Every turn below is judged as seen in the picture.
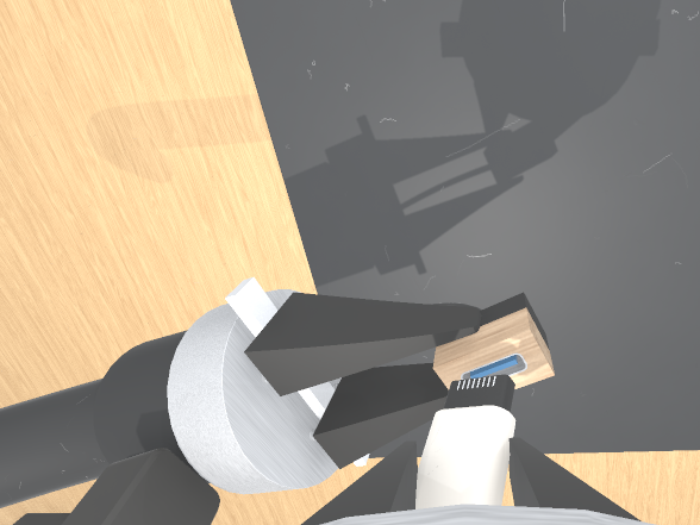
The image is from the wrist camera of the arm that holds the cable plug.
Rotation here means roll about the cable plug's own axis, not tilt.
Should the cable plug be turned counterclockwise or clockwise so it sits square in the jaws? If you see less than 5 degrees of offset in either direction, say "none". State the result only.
Clockwise
